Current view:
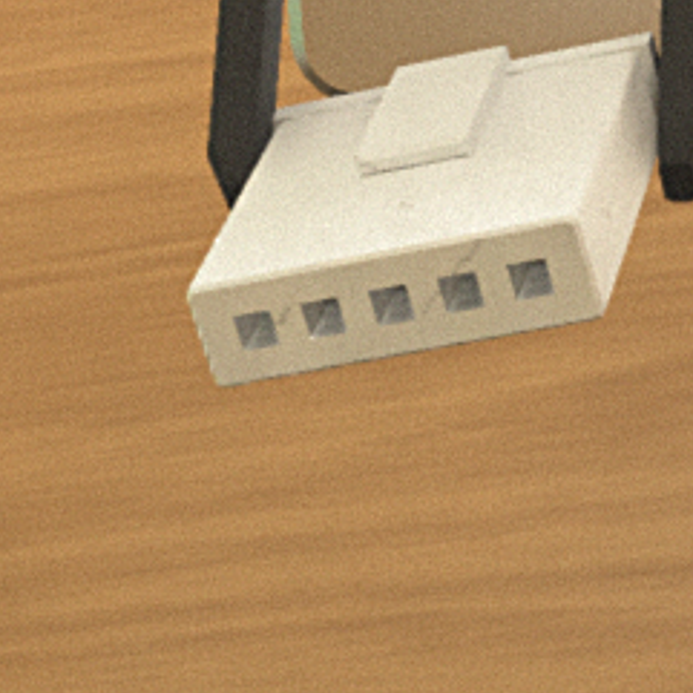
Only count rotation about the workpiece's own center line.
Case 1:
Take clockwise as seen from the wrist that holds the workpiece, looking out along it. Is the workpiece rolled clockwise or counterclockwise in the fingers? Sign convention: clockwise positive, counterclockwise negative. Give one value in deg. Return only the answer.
10

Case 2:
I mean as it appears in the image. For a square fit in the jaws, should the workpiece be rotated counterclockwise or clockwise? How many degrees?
clockwise, 10°
